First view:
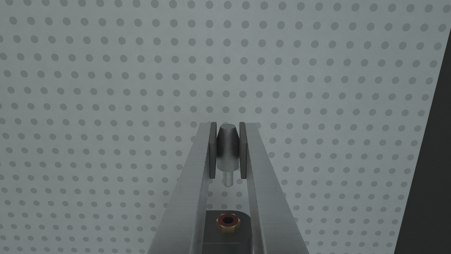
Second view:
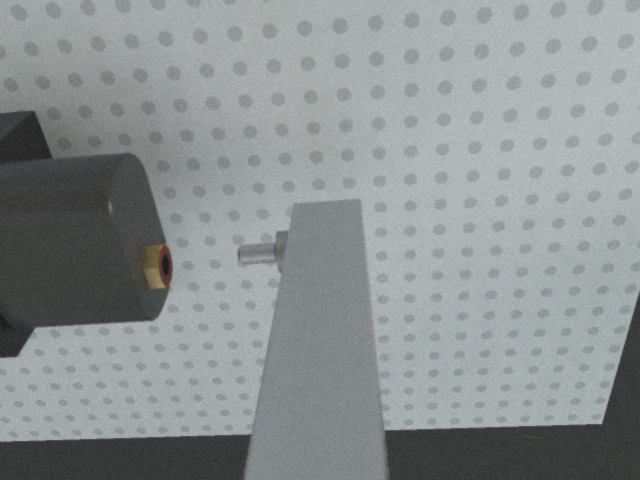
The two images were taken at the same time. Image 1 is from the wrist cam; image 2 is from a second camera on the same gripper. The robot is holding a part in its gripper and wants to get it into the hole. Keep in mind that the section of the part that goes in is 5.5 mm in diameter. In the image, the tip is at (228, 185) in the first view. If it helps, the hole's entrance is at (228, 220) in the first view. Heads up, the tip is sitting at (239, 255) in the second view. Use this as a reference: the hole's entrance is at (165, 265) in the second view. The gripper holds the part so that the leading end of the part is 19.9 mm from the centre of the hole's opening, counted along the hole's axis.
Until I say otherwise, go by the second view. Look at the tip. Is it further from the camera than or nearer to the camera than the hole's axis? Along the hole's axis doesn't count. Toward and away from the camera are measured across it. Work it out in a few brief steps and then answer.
The second view: tip at (239, 255), hole at (165, 265)
The first view: tip at (228, 185), hole at (228, 220)
Let g be the gap along the axis, d the offset away from the second view's camera, and s the offset downward in the second view
s ≈ -1.6 mm
In the second view it looks 19.6 mm out along the axis: 0.94 g + 0.33 d = 19.6
In the first view it looks 0.0 mm across the axis (right is positive): 0.57 d + 0.82 s = 0.0
Solving: g = 20.0 mm, d = 2.3 mm
Answer: further
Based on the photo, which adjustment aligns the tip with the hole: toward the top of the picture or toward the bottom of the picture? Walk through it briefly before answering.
Tip at (239, 255), hole at (165, 265)
Gap along the axis ≈ 19.9 mm
Pushed straight in, it lands at (168, 259)
Its miss has a component of 5.7 px toward the top of the picture
Scale that way ≈ 3.64 px/mm
Offset = 5.7 / 3.64 = 1.6 mm
Answer: down
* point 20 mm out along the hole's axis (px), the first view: (228, 187)
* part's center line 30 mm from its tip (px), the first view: (227, 132)
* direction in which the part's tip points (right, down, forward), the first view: [0.01, 0.94, 0.35]
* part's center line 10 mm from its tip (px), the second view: (275, 252)
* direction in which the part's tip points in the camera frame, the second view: [-0.99, 0.07, 0.08]
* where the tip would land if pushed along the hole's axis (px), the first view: (228, 216)
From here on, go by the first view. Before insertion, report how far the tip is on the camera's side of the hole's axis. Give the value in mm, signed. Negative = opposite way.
-2.8
